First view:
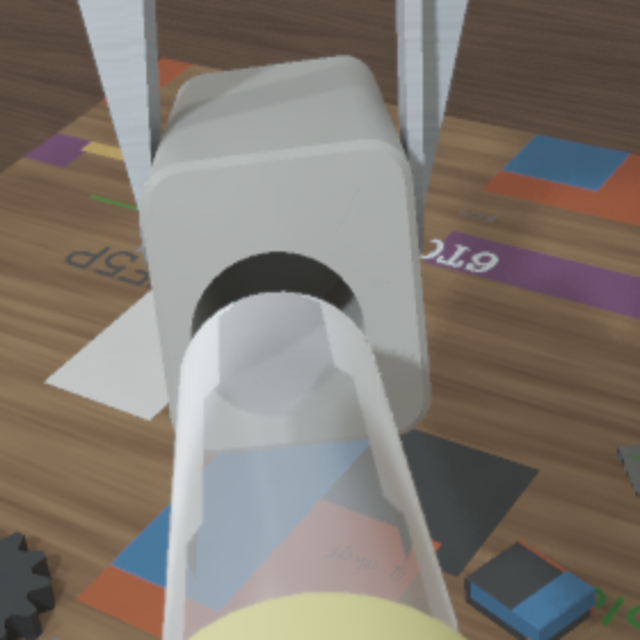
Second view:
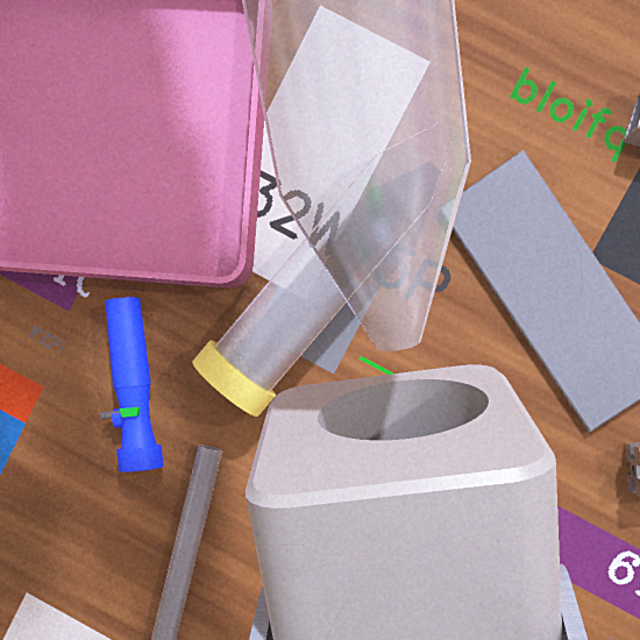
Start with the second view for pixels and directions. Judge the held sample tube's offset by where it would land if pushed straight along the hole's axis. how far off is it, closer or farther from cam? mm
closer, 5 mm

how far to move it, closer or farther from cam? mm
farther, 5 mm

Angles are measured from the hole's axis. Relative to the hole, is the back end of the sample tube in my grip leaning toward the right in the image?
No

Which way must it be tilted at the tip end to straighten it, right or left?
left

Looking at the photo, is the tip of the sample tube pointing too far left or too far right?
It's pointing too far right.
